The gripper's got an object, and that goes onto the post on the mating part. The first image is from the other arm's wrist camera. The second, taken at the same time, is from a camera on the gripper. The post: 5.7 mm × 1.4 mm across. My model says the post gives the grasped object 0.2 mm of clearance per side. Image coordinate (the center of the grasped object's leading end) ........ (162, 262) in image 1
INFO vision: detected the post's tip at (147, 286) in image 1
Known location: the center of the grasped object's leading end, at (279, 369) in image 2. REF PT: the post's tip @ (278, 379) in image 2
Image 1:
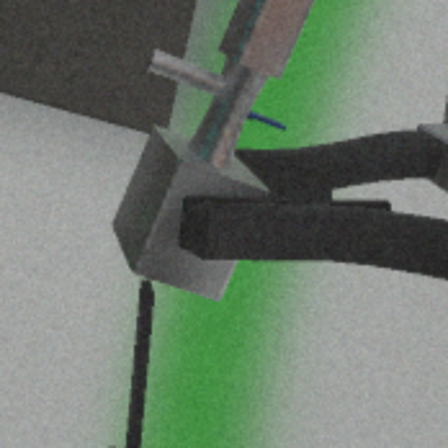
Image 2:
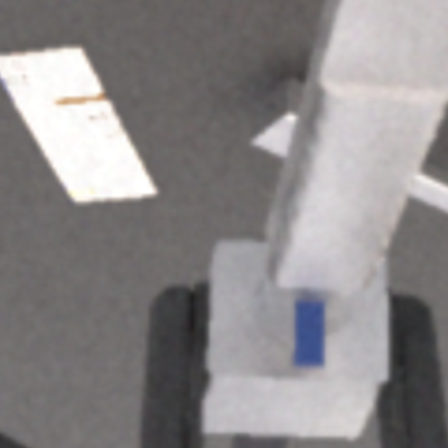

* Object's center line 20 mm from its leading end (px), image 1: (221, 127)
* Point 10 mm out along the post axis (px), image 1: (154, 215)
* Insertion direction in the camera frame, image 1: [-0.09, 0.99, 0.11]
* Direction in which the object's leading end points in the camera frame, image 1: [-0.39, 0.92, 0.10]
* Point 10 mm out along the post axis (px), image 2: (296, 315)
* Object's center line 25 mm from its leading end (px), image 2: (314, 269)
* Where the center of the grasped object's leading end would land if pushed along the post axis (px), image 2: (273, 392)
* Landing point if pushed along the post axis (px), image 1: (160, 288)
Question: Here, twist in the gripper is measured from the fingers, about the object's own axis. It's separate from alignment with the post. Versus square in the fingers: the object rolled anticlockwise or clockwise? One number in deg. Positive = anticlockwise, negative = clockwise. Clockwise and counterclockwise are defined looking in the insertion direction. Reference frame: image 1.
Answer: -1
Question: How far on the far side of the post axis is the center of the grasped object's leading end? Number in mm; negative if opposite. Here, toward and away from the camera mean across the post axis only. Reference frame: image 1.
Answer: 0
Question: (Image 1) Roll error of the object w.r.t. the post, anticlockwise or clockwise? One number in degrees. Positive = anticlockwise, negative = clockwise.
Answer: 6
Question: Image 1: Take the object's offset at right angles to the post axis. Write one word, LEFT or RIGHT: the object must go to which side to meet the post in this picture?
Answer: LEFT
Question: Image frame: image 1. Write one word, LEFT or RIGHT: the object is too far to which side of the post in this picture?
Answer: RIGHT
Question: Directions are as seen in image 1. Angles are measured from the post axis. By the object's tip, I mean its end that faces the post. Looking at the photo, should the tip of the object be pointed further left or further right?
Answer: It should be pointed further right.
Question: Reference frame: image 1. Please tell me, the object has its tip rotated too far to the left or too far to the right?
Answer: Too far to the left.
